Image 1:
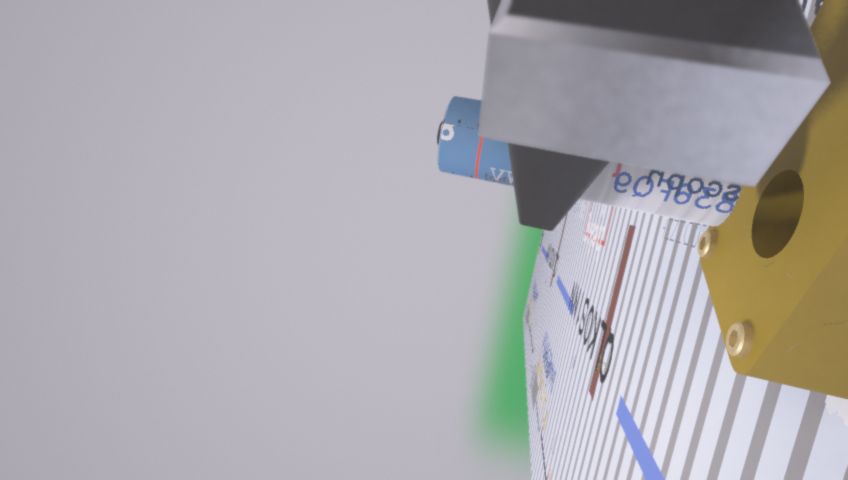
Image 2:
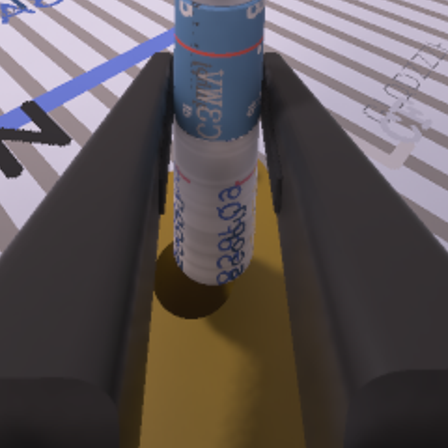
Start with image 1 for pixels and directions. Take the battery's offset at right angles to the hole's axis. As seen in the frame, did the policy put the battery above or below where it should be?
Above
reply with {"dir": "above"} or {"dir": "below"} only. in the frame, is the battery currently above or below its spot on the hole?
{"dir": "above"}
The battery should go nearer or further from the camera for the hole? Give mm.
Nearer, 2.0 mm.
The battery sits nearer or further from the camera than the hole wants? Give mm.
Further, 2.0 mm.
